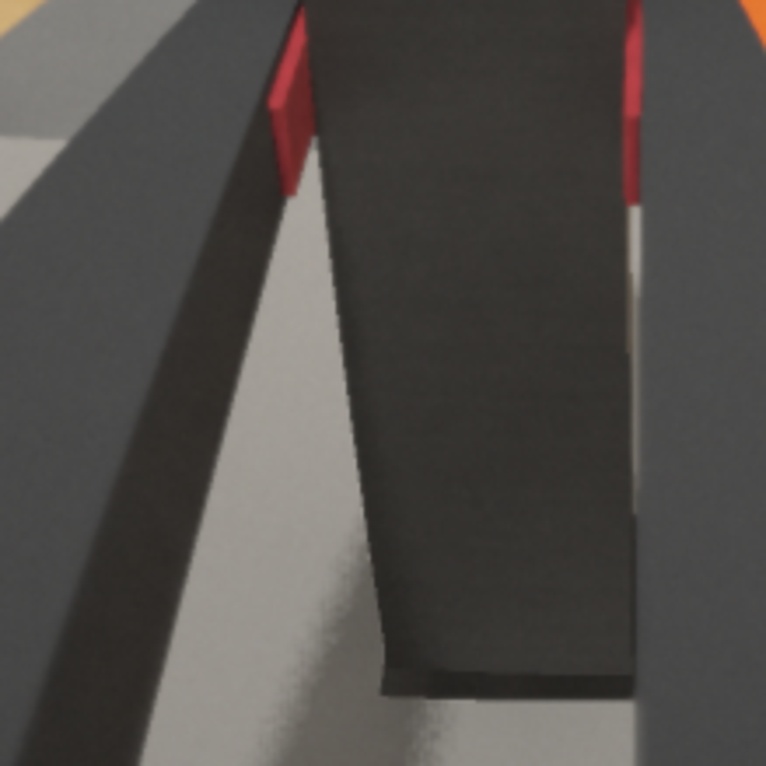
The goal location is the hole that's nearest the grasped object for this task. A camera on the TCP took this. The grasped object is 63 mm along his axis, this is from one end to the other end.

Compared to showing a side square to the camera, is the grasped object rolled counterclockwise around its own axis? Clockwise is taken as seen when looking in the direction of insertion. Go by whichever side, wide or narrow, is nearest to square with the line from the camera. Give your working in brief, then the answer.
Across its tip, its midline runs from (408, 586) to (626, 593)
Square to the camera, that would run from (408, 595) to (626, 584)
So it's rolled about 7° clockwise
Answer: No
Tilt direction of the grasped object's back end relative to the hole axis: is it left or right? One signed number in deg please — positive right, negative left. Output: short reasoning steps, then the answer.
Tip at (517, 591)
30 mm back along its center line: (491, 205)
If it were straight, that would be at (460, 232)
The difference has a component of 35.0 px right
At about 20.11 px/mm, that's 35.0 / 20.11 = 1.7 mm
Its back end leans asin(1.7 / 30) = 3° that way, so its tip points left
Answer: +3
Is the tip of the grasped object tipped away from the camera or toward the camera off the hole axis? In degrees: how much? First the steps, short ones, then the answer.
If it were straight, the grasped object would be seen about 37° from end-on
It's seen about 41° from end-on
Its back end leans 41 - 37 = 4° away from the camera, so its tip points toward the camera
Answer: Toward, 4 degrees
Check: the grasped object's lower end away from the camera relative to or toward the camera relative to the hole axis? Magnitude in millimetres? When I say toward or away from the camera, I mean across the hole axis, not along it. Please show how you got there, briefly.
Tip at (517, 591), hole at (515, 604)
Gap along the axis ≈ 0.9 mm
Pushed straight in, it lands at (518, 600)
Its miss has a component of 3.9 px away from the camera
Scale that way ≈ 12.56 px/mm
Offset = 3.9 / 12.56 = 0.3 mm
Answer: Away, 0.3 mm
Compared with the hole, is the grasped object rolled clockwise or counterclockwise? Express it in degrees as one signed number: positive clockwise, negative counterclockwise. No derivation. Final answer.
-1
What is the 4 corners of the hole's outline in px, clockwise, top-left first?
(408, 512), (640, 514), (636, 701), (378, 696)
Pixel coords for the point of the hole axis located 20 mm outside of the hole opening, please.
(479, 387)
